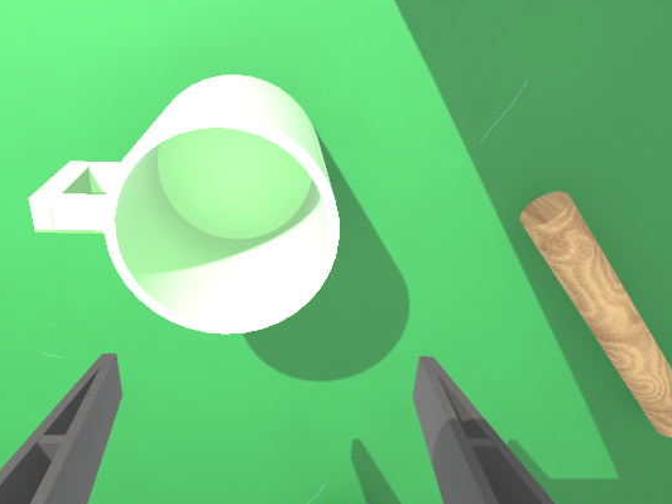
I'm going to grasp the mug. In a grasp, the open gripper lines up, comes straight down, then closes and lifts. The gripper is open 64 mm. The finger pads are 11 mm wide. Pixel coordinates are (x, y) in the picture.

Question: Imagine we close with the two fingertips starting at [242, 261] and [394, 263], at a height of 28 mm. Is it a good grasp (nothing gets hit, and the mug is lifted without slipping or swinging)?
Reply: No
